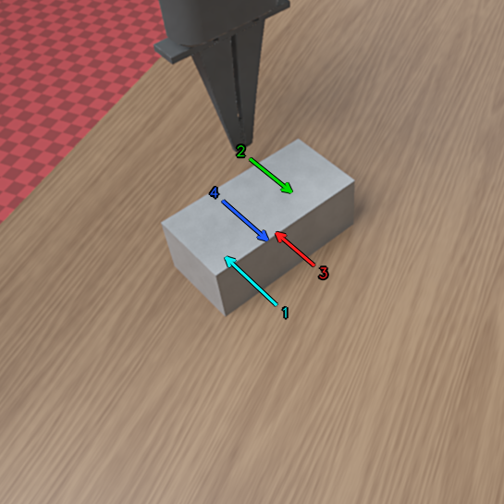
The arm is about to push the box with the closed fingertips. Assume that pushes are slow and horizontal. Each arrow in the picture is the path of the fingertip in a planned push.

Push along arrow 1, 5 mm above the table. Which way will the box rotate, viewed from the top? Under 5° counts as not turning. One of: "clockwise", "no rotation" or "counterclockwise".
clockwise
